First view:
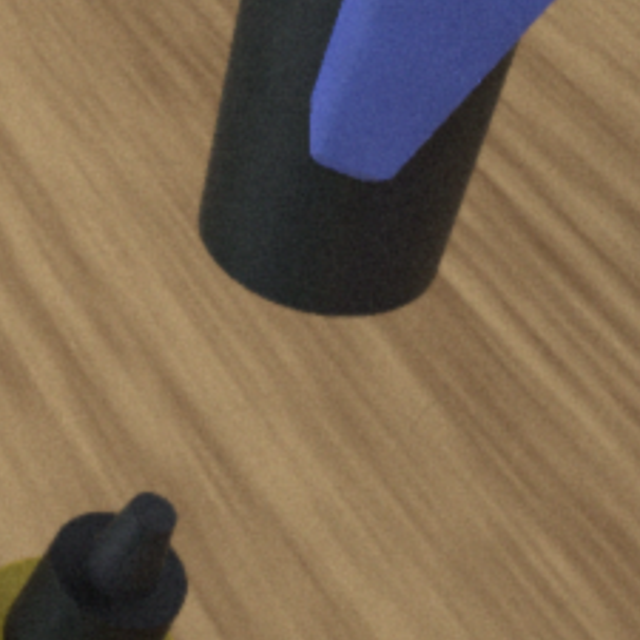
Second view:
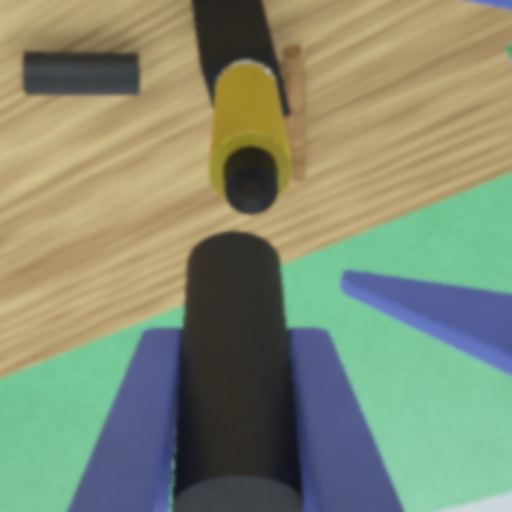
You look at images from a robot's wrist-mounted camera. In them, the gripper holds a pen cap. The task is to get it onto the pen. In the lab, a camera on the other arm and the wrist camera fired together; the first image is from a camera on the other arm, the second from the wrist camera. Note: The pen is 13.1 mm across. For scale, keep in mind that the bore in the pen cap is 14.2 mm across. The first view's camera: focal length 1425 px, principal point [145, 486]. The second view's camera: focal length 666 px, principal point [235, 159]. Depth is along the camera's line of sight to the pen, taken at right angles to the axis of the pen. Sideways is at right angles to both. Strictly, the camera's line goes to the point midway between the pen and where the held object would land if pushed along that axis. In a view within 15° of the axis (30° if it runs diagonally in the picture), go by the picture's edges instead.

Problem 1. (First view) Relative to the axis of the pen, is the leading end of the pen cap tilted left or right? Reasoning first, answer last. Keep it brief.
Leading end at [317, 240]
10 mm back along its center line: [352, 111]
If it were straight, that would be at [388, 119]
The difference has a component of 35.4 px left
At about 16.08 px/mm, that's 35.4 / 16.08 = 2.2 mm
Its rear end leans asin(2.2 / 10) = 13° that way, so its leading end points right
Answer: right
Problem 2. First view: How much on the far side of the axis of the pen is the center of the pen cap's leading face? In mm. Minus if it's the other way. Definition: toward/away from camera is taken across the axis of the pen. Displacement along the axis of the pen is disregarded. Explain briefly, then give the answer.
The first view: leading end at [317, 240], pen at [154, 511]
The second view: leading end at [233, 264], pen at [252, 206]
Let g be the gap along the axis, d the offset away from the first view's camera, and s the offset to the right in the first view
s ≈ 0.2 mm
In the first view it looks 21.3 mm out along the axis: 0.72 g + 0.7 d = 21.3
In the second view it looks -3.7 mm across the axis (right is positive): -0.94 d + 0.35 s = -3.7
Solving: g = 25.7 mm, d = 4.0 mm
Answer: 4.0
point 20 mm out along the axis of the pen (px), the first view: [261, 328]
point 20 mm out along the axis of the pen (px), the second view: [254, 255]
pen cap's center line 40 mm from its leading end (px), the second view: [237, 492]
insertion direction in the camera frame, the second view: [0.00, -0.38, 0.93]
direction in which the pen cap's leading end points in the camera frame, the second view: [-0.02, -0.59, 0.81]
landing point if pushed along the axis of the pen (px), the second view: [234, 200]
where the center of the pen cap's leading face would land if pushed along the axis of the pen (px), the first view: [174, 482]
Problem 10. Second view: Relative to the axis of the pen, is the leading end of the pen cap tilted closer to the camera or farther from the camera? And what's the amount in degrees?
closer, 14°
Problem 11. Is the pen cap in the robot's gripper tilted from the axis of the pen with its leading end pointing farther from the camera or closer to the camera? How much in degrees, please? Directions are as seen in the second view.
closer, 14°
